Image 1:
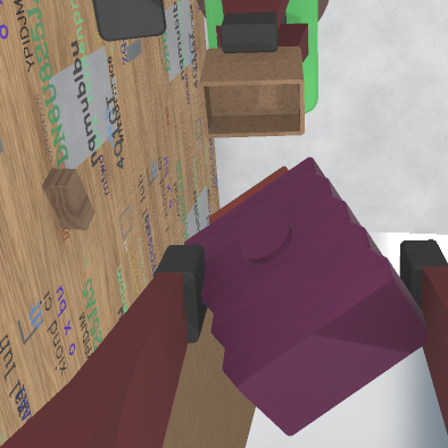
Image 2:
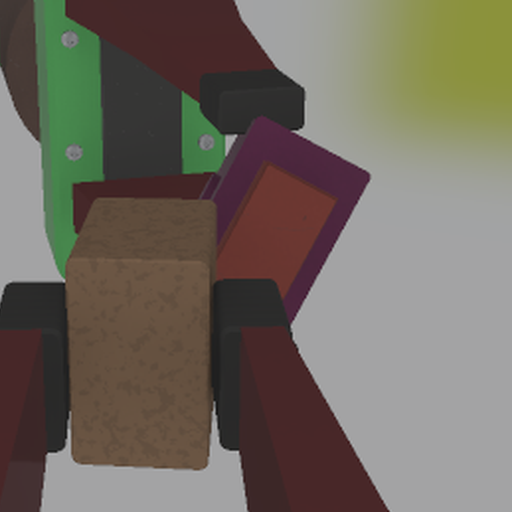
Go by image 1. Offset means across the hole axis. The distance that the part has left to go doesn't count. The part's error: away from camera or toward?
Away from the camera.

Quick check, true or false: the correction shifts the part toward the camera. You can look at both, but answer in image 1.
True

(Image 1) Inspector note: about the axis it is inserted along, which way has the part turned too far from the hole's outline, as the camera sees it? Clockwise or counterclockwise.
counterclockwise

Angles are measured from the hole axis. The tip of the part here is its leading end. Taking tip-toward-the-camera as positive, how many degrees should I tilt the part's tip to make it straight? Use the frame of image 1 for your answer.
5.7 degrees

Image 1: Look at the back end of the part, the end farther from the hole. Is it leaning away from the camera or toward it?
Toward it

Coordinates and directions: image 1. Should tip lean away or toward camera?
toward

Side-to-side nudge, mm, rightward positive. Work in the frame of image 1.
-2.7 mm

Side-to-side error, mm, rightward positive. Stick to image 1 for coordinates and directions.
2.7 mm

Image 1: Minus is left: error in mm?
2.7 mm

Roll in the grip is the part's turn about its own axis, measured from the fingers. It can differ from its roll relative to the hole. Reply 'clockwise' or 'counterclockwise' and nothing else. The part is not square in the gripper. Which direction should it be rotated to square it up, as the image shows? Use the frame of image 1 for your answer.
clockwise

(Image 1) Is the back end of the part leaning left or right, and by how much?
Right, 15.9°

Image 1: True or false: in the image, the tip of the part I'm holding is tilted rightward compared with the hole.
False
